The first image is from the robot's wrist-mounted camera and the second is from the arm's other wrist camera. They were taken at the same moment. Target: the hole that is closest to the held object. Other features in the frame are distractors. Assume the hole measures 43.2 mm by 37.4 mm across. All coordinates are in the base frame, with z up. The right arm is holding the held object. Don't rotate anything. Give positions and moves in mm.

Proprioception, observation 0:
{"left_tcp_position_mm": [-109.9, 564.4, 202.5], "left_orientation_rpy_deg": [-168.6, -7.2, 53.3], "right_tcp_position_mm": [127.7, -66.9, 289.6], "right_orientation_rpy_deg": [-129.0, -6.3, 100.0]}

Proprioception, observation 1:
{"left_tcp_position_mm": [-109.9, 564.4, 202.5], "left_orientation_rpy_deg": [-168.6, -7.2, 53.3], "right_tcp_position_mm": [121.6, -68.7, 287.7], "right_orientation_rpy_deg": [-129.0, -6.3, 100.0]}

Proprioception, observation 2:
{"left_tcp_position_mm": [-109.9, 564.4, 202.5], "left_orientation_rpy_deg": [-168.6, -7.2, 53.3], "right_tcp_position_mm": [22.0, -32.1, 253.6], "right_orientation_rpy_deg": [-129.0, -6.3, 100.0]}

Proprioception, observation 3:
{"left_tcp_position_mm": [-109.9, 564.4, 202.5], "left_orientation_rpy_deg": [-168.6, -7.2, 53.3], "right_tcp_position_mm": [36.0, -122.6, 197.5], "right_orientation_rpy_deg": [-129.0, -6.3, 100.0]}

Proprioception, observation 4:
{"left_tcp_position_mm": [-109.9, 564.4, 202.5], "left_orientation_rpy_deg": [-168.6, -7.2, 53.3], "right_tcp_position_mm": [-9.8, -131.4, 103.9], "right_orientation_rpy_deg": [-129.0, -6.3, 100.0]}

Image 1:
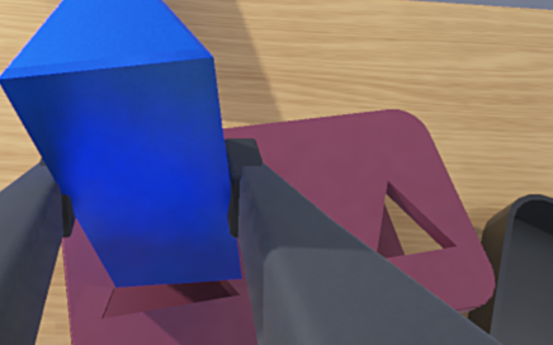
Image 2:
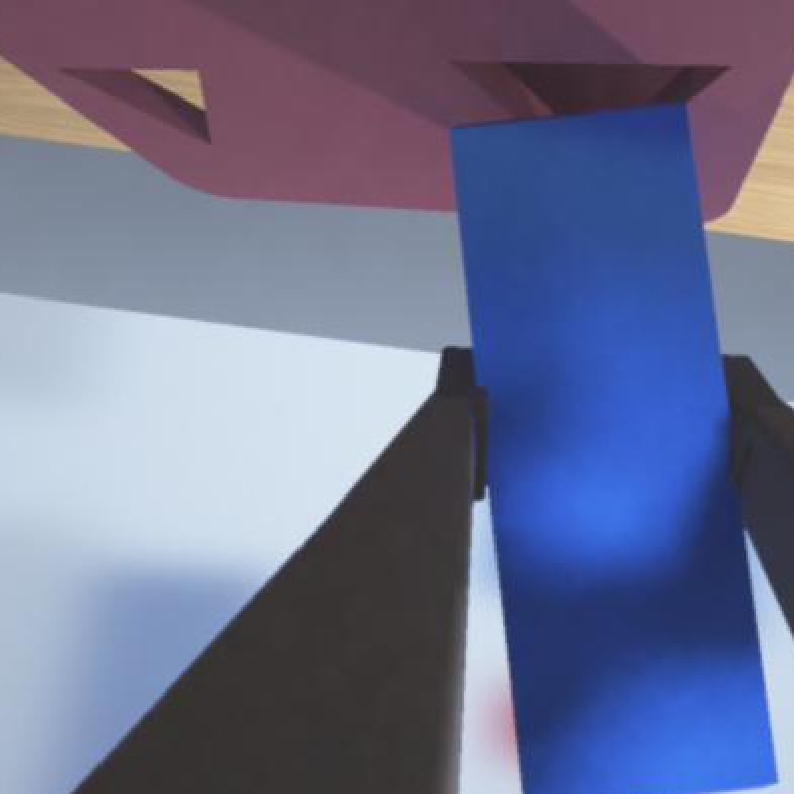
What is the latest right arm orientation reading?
[-129.0, -6.3, 100.0]
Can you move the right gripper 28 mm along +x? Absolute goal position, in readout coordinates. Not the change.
[18.2, -131.4, 103.9]
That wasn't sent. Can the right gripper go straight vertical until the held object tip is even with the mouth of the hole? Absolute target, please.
[-9.8, -131.4, 100.4]
